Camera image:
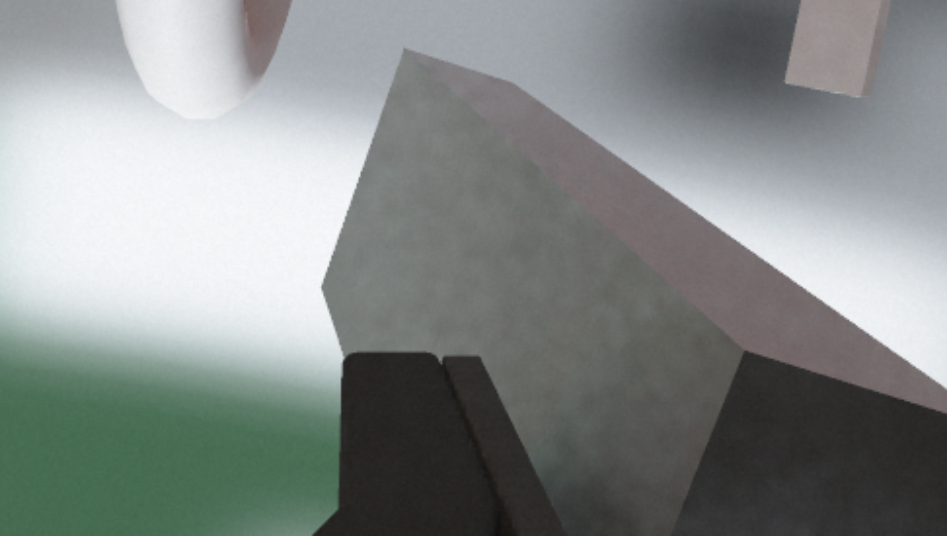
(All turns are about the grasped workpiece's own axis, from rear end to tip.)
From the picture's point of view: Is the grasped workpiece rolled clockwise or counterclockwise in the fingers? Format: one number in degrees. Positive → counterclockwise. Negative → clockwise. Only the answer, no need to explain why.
-17.9
